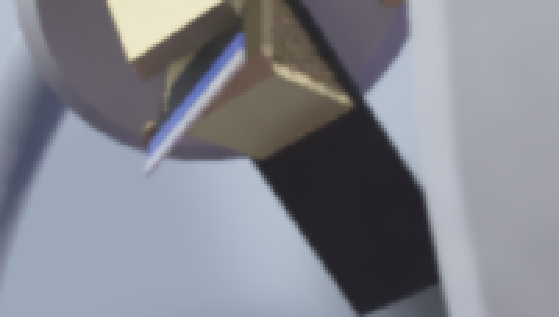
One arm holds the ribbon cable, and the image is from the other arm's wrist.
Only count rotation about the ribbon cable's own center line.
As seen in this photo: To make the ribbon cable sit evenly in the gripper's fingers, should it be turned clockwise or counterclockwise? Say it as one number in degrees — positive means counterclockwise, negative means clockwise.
-20
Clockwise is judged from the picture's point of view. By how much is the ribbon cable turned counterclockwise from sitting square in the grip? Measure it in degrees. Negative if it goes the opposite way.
20
